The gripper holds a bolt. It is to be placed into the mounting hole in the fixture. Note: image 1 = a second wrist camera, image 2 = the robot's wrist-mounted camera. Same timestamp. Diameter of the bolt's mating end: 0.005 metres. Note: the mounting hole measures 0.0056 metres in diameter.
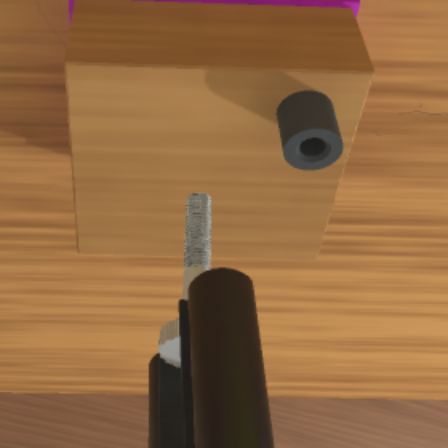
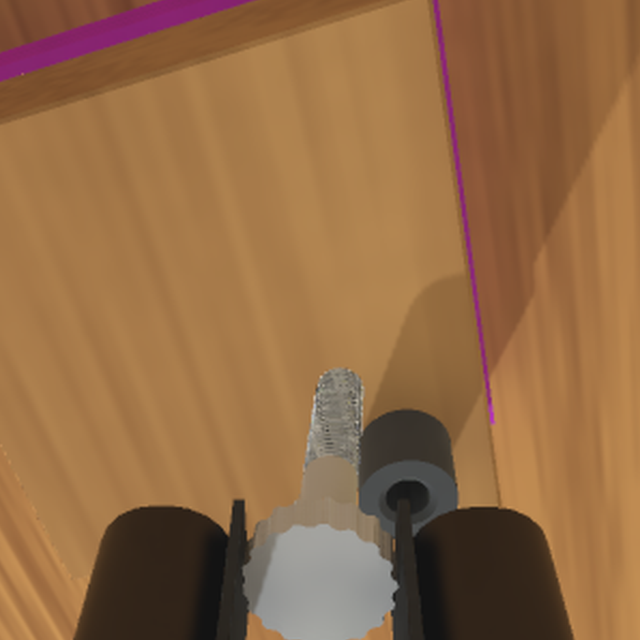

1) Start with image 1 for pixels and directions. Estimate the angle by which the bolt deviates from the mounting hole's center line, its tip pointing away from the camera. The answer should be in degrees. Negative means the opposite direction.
-1

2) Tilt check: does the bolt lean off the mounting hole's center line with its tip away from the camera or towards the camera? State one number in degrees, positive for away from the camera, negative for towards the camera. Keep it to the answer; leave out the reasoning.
-1

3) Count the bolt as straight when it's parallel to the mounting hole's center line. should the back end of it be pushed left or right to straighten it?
right

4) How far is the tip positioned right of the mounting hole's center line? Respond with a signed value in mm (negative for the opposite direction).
-24.4

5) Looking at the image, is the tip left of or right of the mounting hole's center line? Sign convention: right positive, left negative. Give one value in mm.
-24.4
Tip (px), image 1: [199, 198]
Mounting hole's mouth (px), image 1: [313, 150]
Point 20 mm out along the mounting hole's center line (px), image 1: [329, 226]
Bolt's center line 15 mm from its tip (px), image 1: [197, 262]
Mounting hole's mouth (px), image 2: [408, 501]
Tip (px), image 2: [340, 388]
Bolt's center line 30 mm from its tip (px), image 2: [320, 566]
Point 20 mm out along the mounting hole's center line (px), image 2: [417, 609]
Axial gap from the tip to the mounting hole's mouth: 11.2 mm
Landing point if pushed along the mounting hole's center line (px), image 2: [340, 337]
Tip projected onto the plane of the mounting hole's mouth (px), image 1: [197, 158]

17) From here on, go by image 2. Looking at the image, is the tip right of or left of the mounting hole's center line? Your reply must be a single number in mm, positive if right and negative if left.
-7.1

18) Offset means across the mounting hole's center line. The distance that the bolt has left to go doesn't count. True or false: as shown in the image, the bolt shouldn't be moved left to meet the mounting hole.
True
